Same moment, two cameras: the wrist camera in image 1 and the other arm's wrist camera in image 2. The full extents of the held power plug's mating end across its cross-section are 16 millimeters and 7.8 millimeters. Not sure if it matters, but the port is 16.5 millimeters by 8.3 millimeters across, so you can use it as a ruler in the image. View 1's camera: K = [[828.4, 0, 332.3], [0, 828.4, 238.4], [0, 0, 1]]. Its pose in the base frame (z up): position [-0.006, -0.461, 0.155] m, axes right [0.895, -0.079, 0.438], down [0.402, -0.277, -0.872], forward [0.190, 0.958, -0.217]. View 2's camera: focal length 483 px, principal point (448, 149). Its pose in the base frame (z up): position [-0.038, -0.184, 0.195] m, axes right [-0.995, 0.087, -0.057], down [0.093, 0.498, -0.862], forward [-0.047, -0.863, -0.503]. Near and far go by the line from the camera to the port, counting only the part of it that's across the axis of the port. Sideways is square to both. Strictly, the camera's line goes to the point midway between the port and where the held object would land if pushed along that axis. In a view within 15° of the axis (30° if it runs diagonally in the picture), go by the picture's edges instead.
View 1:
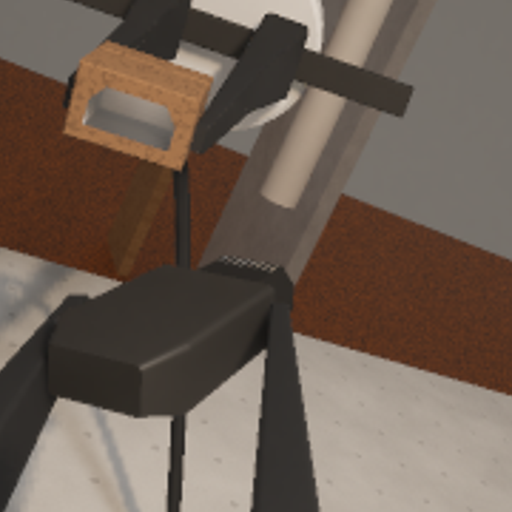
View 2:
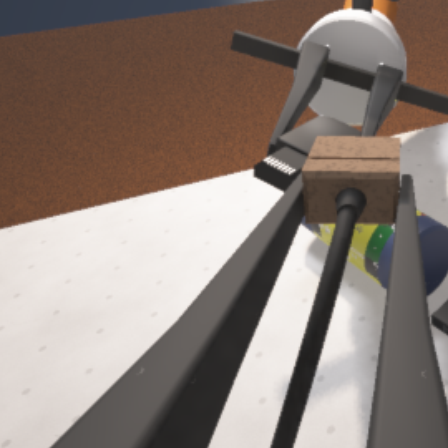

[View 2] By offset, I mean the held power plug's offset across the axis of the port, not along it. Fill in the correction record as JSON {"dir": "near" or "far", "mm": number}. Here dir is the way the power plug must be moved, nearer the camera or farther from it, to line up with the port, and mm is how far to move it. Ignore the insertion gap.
{"dir": "near", "mm": 26.0}

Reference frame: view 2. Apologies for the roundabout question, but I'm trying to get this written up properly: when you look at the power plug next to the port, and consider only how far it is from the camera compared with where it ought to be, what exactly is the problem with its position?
It's too far from the camera

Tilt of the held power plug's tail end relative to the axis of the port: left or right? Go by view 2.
Right

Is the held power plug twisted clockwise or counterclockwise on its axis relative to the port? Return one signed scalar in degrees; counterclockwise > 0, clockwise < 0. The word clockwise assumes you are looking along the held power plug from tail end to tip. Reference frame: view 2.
15.9

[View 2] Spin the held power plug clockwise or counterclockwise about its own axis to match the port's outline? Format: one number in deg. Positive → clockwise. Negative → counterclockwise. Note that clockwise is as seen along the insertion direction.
15.9
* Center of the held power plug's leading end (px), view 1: (253, 281)
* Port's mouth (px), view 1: (131, 117)
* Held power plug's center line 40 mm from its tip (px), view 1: (123, 362)
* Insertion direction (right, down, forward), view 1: [-0.03, -0.38, 0.93]
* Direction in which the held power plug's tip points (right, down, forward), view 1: [0.35, -0.22, 0.91]
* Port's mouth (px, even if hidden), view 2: (359, 159)
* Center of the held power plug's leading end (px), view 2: (273, 177)
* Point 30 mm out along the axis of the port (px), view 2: (367, 123)
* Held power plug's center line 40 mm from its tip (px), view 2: (336, 136)
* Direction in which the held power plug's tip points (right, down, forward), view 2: [-0.32, 0.36, -0.88]
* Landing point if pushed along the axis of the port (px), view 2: (257, 207)
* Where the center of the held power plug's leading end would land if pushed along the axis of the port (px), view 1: (259, 239)

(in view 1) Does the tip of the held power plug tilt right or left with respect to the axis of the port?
Right

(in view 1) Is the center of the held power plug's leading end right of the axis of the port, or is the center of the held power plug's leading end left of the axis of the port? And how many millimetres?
Right, 31.1 mm

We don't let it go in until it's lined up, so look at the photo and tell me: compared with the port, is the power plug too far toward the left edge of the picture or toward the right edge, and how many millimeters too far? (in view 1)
Toward the right edge, 31.1 mm
